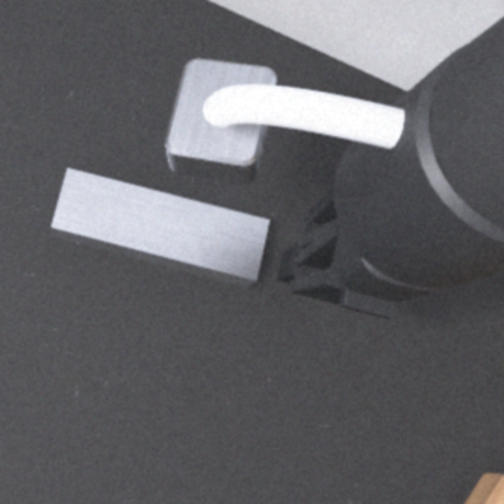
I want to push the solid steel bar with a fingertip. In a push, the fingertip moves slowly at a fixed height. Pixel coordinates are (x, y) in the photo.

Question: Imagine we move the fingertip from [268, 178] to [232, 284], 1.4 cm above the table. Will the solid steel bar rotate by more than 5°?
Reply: Yes
